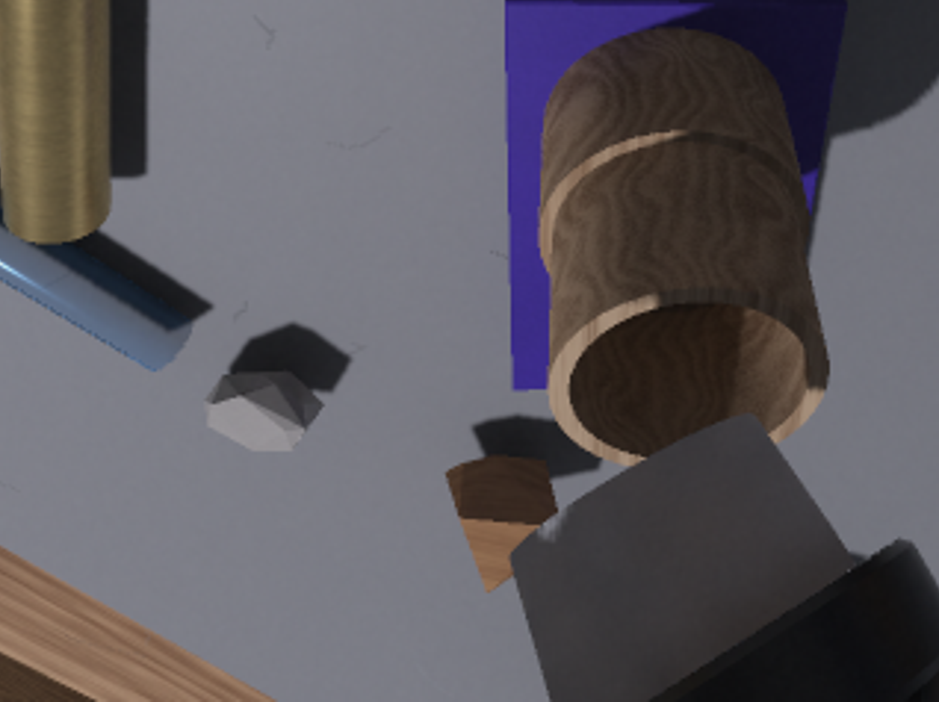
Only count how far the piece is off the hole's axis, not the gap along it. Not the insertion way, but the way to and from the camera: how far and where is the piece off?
20 mm too close to the camera
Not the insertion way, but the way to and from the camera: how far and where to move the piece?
20 mm farther from the camera
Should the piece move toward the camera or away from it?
away
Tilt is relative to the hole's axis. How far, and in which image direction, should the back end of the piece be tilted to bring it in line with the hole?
23° to the left
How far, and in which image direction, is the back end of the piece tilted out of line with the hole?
23° to the right
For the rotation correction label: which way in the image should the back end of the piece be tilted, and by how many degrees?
Left, 23°
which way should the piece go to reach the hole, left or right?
right
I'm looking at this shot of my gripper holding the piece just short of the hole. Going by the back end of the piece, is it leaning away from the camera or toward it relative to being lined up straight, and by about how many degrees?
Away from the camera, 26°
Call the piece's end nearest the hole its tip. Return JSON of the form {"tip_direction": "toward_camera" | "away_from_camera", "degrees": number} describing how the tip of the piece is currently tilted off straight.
{"tip_direction": "toward_camera", "degrees": 26}
